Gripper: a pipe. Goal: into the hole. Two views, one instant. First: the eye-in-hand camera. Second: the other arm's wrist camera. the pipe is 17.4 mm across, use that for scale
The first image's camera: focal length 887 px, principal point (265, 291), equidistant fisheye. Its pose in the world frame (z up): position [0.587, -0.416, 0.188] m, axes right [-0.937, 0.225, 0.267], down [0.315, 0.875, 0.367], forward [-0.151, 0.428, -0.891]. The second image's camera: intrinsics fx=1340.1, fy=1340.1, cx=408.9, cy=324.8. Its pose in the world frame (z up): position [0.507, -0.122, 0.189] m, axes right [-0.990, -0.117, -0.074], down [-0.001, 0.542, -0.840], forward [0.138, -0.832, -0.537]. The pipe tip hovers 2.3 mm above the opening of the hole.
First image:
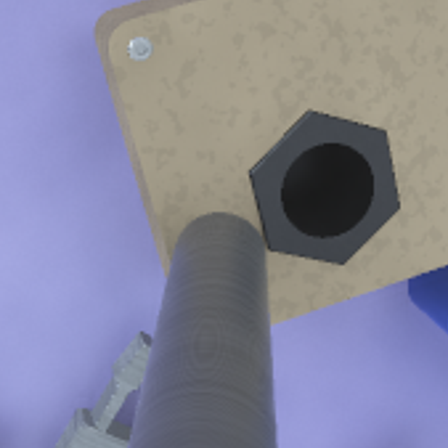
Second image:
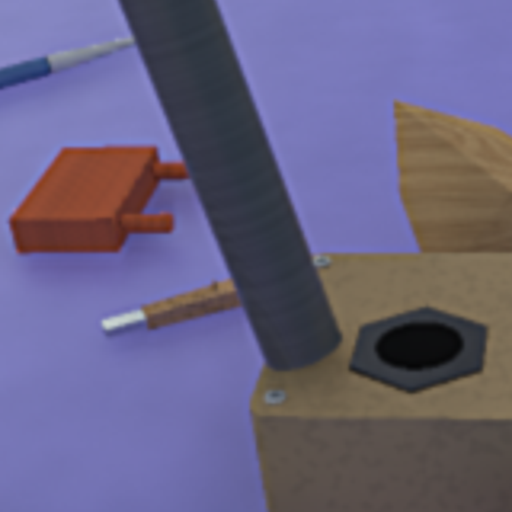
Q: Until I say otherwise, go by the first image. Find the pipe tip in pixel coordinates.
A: (220, 256)

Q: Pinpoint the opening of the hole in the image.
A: (328, 191)

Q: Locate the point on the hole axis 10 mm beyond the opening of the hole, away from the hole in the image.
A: (346, 205)

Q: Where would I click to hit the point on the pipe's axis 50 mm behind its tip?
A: (209, 376)

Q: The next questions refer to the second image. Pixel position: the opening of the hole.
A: (419, 345)

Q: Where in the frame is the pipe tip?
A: (303, 349)

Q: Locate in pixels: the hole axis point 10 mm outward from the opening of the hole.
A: (415, 305)

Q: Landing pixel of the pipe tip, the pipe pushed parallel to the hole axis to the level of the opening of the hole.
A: (304, 357)

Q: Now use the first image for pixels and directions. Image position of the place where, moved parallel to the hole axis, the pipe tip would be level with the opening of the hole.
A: (217, 252)

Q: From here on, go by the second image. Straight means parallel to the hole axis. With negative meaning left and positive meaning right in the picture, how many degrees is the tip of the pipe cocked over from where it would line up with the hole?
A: 12°

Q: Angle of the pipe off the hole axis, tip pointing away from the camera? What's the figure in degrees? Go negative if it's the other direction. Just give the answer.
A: -7

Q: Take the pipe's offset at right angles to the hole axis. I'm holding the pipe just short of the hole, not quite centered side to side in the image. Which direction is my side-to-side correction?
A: Rightward.

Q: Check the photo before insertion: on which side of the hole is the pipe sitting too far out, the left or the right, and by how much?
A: The left, 24.5 mm

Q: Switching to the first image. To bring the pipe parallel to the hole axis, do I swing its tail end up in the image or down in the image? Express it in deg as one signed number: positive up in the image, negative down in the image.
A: -1
